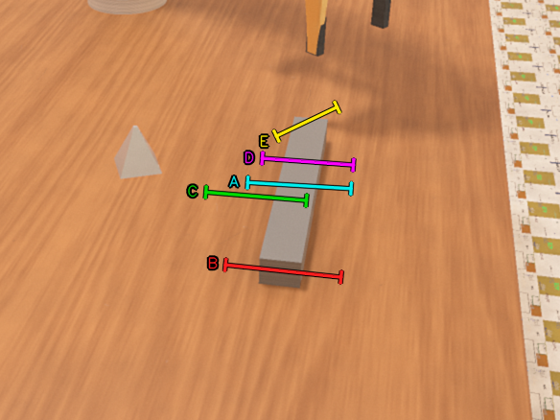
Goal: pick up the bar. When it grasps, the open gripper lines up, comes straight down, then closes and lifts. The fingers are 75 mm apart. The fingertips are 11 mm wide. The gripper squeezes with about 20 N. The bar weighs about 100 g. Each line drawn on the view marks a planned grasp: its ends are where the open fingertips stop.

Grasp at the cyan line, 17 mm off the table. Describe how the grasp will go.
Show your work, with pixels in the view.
Open fingertips: (247, 182) and (351, 188)
Way in: clear.
The fingers overlap it by 4 mm from their tips.
Width at the pads: 27 mm
Once gripped, the pads press on it head-on.
Weight: about 100 g
Center of mass: (296, 192), 1 mm horizontally from the middle of where it's gripped
The pads can hold that.
Answer: It's held firmly, and lifts cleanly.
